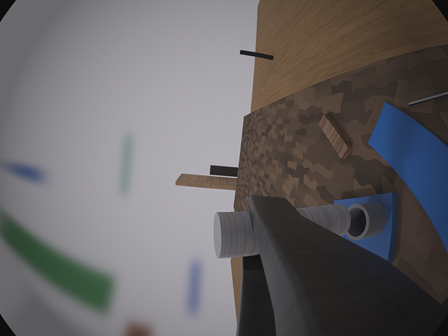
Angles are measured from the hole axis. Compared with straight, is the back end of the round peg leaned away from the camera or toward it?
Toward the camera
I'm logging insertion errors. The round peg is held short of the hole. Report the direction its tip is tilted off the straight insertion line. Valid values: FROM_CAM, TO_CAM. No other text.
FROM_CAM
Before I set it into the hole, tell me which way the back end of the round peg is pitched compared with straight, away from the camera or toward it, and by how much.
Toward the camera by 7°
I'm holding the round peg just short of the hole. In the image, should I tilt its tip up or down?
Down
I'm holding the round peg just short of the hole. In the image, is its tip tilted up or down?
Up
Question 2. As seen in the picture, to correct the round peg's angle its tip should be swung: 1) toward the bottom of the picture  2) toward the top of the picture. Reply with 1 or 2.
1
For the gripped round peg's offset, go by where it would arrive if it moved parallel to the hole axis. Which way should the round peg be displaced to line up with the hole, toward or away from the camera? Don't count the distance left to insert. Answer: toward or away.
away
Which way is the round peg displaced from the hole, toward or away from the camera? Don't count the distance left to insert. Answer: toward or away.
toward
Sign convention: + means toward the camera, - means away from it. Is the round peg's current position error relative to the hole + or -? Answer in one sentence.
The error is +.
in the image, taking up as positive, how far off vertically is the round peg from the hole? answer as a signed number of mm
+3.6 mm
